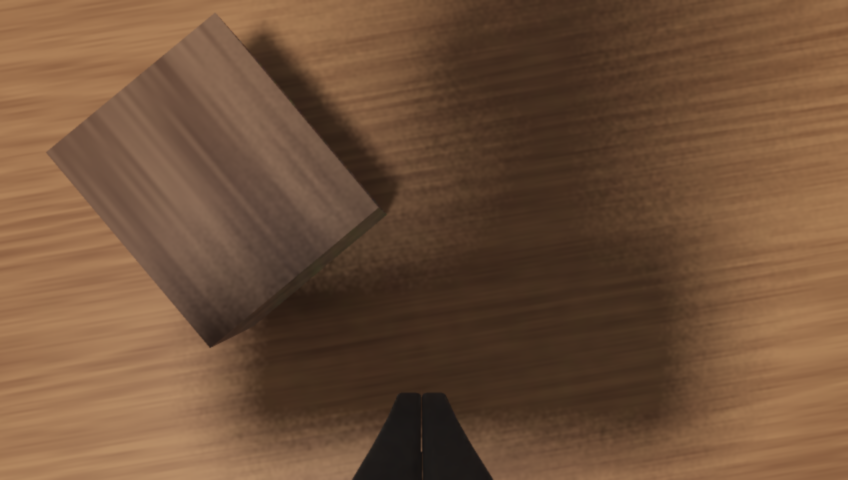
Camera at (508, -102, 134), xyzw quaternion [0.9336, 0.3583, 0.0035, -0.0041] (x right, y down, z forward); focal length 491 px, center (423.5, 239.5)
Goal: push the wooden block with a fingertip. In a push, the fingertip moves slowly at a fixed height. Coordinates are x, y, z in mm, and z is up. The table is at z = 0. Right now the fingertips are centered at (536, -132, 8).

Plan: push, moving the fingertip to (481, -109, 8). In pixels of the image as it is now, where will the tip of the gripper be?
(324, 192)

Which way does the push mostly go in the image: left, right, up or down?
up

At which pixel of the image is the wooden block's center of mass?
(236, 187)

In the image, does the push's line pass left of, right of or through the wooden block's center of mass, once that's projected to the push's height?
Right of it

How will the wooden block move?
It slides, and turns counterclockwise by about 15° (seen from above).

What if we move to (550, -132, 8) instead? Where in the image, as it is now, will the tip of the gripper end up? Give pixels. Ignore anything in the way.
(464, 440)

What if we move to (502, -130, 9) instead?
(329, 307)

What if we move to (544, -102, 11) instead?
(527, 339)
